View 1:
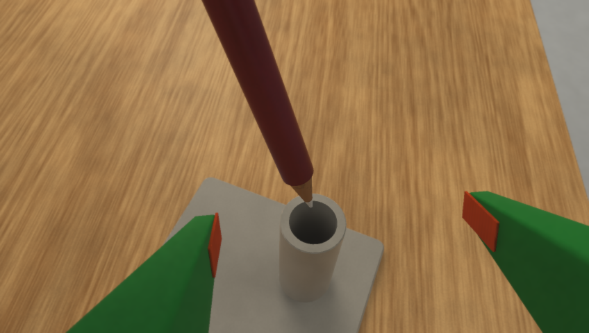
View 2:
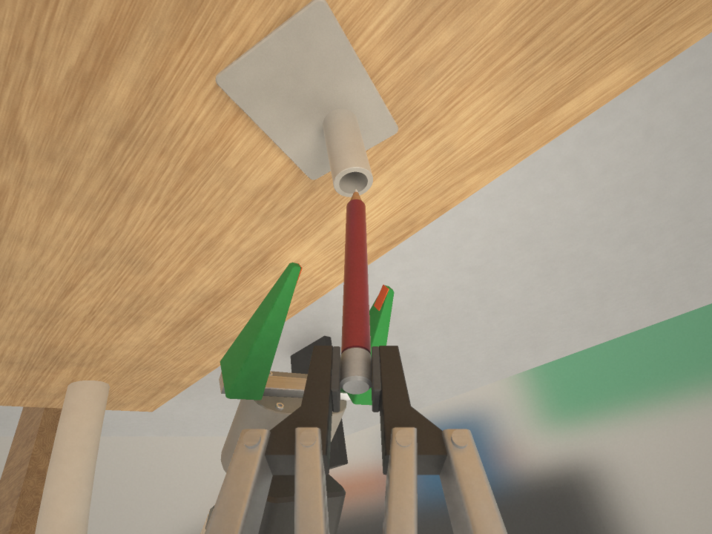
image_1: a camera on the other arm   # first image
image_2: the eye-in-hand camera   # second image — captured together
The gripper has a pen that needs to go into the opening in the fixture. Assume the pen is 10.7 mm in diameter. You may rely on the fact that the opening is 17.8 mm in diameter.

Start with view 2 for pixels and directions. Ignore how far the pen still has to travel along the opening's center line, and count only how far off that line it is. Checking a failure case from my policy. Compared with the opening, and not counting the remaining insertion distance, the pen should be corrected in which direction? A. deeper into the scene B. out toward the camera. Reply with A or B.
A

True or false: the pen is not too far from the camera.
True

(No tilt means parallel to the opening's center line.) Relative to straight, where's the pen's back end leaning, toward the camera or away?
It's leaning toward the camera.

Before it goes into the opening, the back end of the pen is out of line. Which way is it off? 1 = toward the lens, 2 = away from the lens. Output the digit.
1

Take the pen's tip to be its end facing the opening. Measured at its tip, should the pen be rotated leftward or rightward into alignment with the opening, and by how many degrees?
Leftward, 6.5°

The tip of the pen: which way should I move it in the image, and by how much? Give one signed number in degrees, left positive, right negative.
6.5°
